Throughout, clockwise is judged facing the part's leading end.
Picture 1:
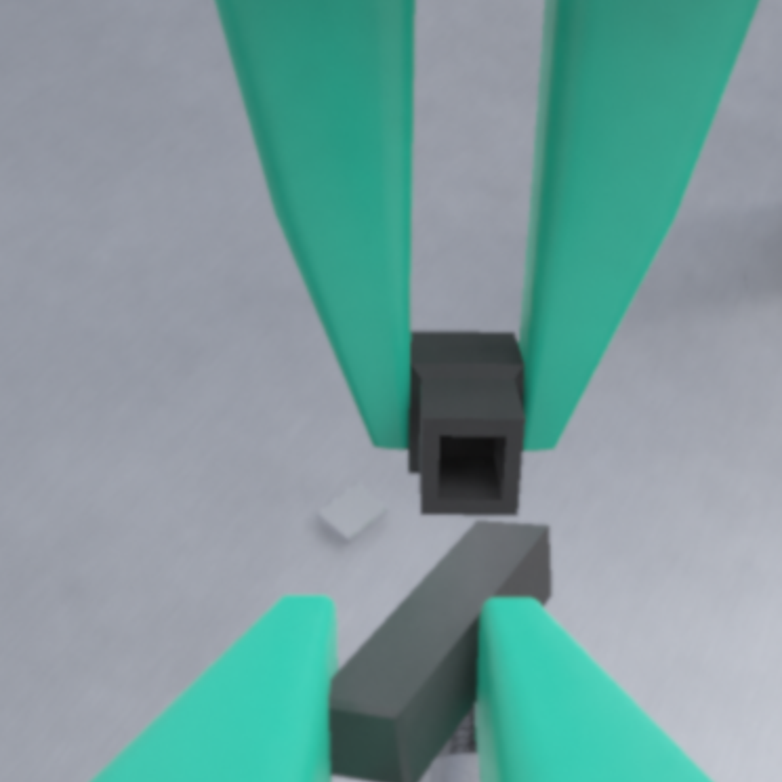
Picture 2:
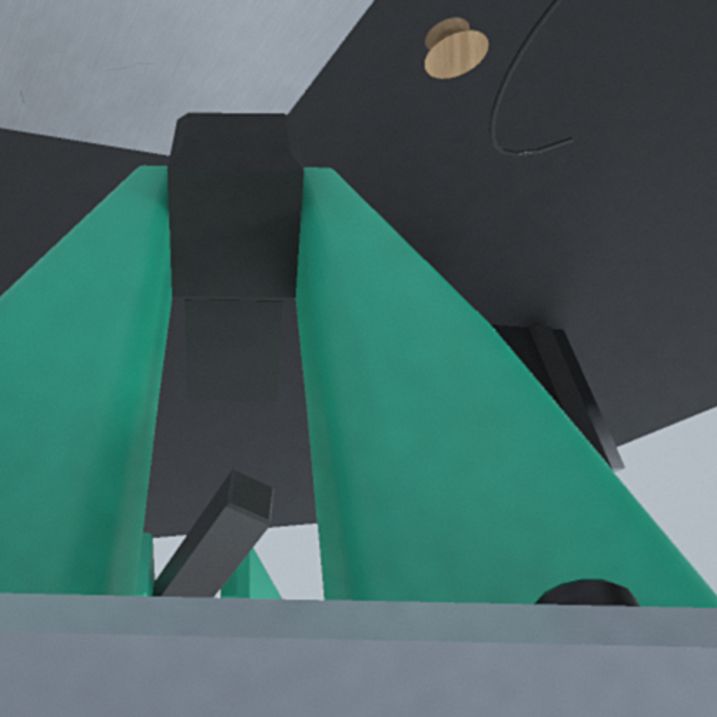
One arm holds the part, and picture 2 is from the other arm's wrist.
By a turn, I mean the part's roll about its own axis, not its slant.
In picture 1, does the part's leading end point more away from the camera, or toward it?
Away
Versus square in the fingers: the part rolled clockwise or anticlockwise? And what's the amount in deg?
8° clockwise
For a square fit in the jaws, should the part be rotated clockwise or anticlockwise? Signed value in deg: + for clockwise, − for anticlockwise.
-8
